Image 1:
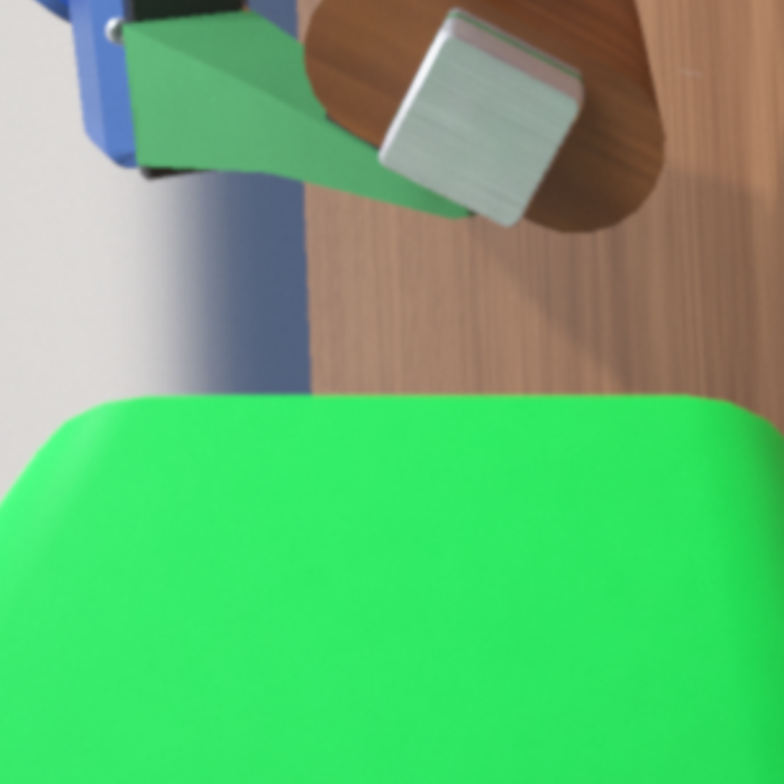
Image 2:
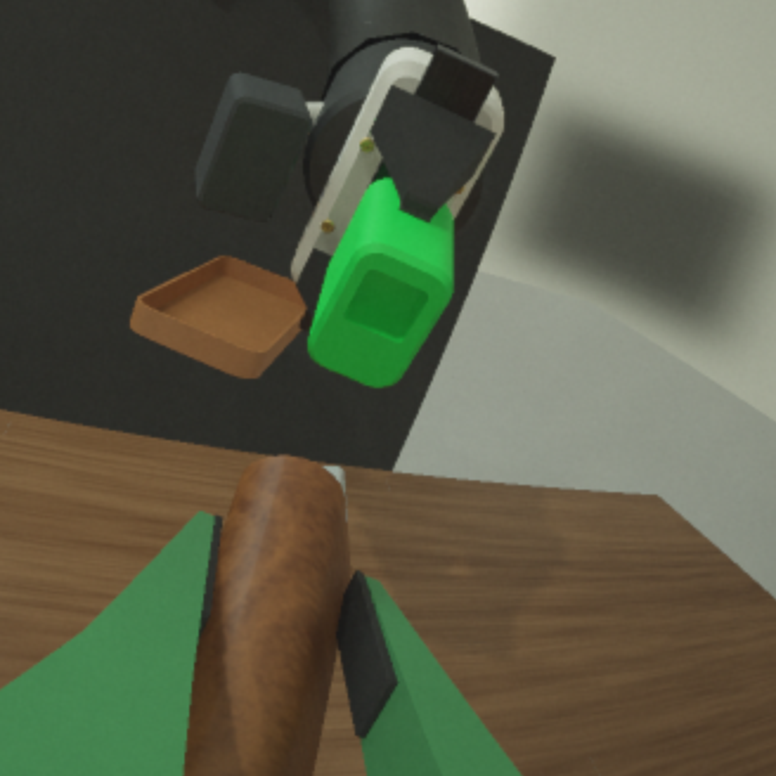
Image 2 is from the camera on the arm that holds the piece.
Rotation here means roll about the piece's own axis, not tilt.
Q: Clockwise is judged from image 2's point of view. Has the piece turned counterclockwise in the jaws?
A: Yes

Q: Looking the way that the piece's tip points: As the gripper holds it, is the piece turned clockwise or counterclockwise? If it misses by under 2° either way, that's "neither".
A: Counterclockwise

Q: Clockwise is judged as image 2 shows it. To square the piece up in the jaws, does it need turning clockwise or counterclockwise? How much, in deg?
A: Clockwise, 28°

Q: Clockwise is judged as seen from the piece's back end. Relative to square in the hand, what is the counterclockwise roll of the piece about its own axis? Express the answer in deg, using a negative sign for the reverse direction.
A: +28
